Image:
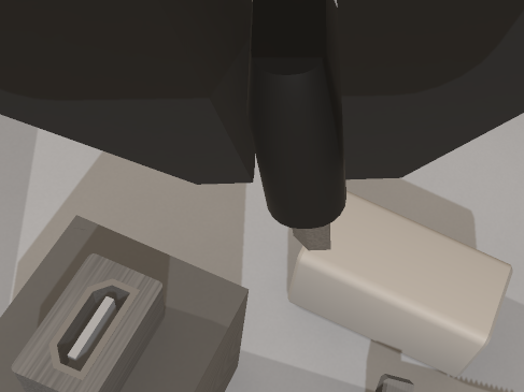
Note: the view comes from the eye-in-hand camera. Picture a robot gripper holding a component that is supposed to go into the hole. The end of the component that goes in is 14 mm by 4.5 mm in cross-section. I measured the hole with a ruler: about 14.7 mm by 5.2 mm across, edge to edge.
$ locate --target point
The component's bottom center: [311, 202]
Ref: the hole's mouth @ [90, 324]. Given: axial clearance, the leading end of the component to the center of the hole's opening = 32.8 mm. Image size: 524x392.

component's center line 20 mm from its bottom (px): [298, 93]
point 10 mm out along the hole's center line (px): [82, 294]
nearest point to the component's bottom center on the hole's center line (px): [55, 204]

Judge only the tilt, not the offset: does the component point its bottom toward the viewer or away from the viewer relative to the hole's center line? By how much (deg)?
away, 1.0°

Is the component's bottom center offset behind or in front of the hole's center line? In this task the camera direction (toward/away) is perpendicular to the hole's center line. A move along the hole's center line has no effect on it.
behind

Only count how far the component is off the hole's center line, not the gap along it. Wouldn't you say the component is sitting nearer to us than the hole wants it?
No

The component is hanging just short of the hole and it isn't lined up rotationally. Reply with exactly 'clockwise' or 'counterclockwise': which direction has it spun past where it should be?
counterclockwise

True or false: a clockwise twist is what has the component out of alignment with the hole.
False
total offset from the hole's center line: 29.8 mm
